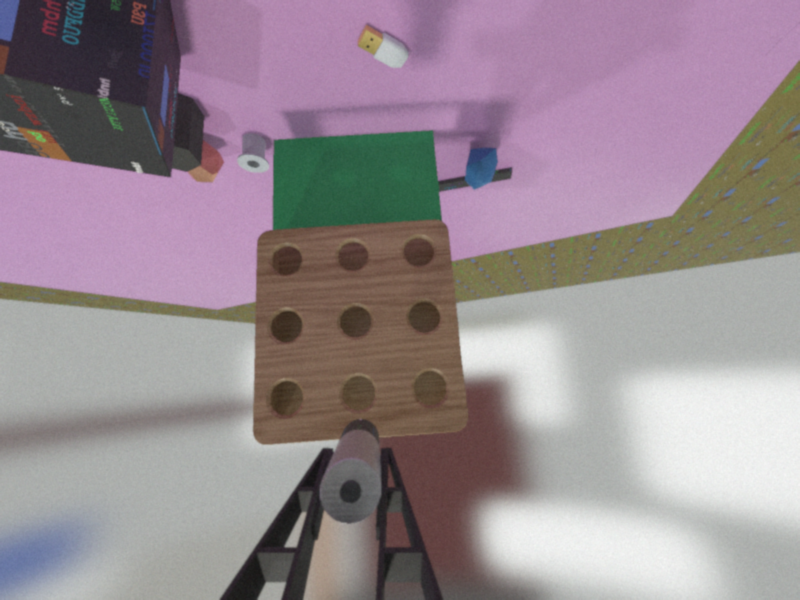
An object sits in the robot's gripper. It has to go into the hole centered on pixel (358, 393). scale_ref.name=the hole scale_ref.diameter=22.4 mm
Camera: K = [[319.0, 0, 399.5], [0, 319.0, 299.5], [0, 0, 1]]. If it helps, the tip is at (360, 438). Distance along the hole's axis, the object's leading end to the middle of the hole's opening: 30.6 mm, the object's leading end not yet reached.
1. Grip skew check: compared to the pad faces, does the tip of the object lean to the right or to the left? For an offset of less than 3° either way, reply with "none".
Left
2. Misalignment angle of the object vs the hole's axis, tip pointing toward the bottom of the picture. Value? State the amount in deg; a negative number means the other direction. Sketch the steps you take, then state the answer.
Tip at (360, 438)
50 mm back along its center line: (354, 470)
If it were straight, that would be at (345, 466)
The difference has a component of 4.1 px toward the bottom of the picture
At about 2.68 px/mm, that's 4.1 / 2.68 = 1.5 mm
Its tail end leans asin(1.5 / 50) = 2° that way, so its tip points toward the top of the picture
So: -2
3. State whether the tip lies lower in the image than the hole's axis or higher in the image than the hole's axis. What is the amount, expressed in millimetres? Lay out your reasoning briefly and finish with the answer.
Tip at (360, 438), hole at (358, 393)
Gap along the axis ≈ 30.6 mm
Pushed straight in, it lands at (366, 427)
Its miss has a component of 34.5 px toward the bottom of the picture
Scale that way ≈ 1.59 px/mm
Offset = 34.5 / 1.59 = 21.7 mm
So: 21.7 mm lower
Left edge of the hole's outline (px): (341, 393)
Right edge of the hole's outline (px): (374, 393)
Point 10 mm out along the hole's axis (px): (356, 394)
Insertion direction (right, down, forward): [0.00, 0.20, 0.98]
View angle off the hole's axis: 9°
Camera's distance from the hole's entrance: 22.3 cm
